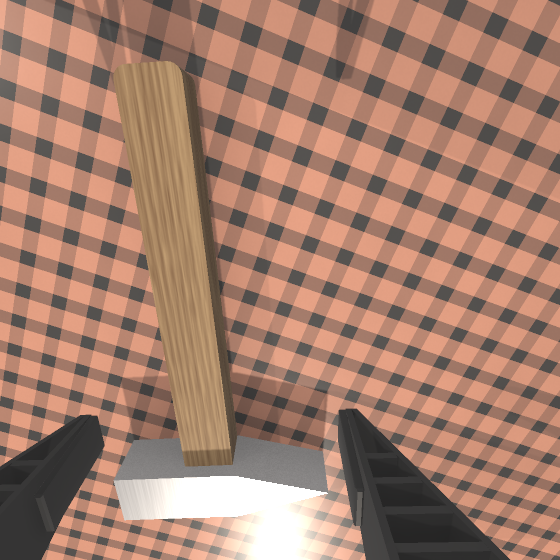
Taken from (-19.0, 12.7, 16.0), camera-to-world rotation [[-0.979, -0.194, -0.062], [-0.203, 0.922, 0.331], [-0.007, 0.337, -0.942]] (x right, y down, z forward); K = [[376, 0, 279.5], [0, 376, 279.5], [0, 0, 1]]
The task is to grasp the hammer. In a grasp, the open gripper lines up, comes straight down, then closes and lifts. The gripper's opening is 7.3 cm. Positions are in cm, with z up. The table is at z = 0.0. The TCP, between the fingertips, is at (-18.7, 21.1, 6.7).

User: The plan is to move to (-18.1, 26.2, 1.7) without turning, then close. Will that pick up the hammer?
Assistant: Yes.
